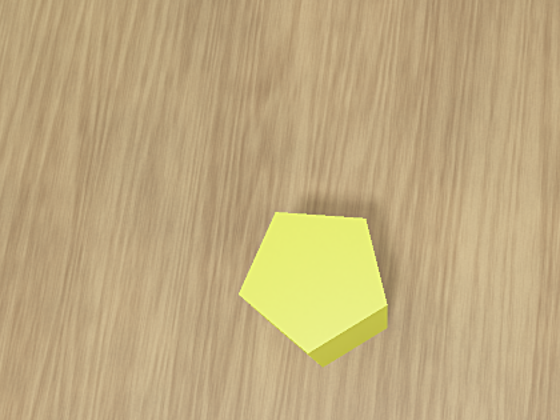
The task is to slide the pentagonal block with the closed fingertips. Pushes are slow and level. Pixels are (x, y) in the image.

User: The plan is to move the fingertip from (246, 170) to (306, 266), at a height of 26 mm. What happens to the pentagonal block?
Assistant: It slides along with almost no turn.
